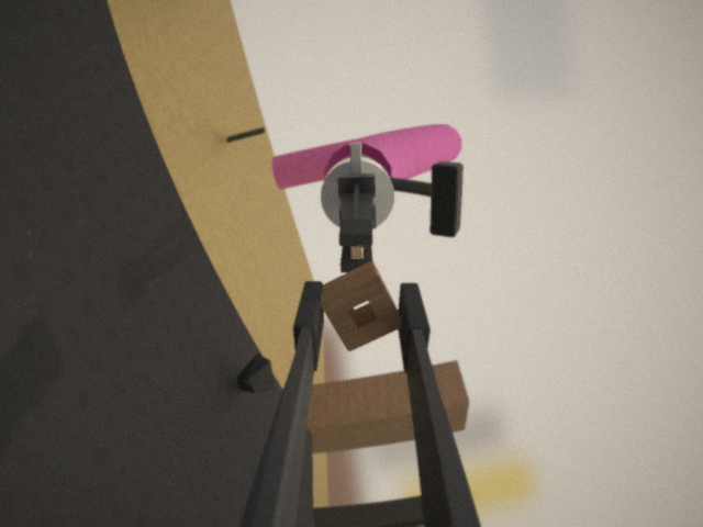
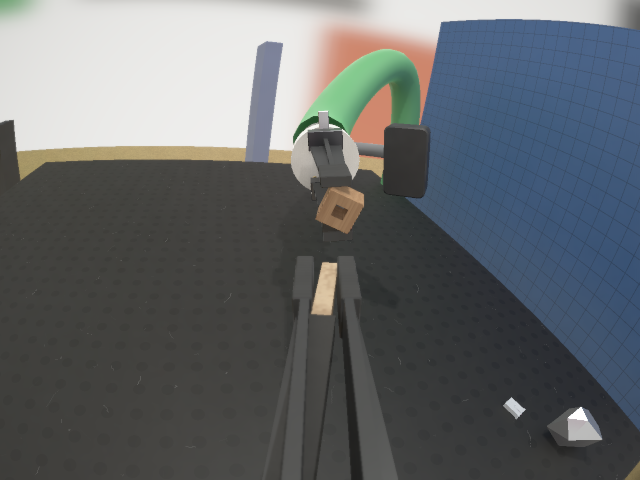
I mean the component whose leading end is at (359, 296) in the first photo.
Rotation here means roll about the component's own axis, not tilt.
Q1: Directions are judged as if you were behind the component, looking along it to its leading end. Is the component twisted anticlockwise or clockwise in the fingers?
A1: anticlockwise

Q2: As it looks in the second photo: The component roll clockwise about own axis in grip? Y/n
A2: yes
